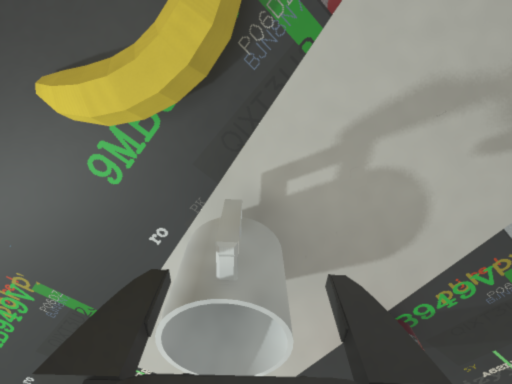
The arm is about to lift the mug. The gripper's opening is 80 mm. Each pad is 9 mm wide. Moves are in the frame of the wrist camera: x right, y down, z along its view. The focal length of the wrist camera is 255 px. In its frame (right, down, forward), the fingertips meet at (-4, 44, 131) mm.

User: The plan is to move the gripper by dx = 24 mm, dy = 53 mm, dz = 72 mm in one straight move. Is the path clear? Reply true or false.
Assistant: false

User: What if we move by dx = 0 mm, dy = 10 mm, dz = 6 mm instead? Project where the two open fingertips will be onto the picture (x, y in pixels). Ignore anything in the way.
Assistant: (174, 290) and (323, 294)

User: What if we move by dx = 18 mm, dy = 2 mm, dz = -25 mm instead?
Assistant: (194, 300) and (386, 305)
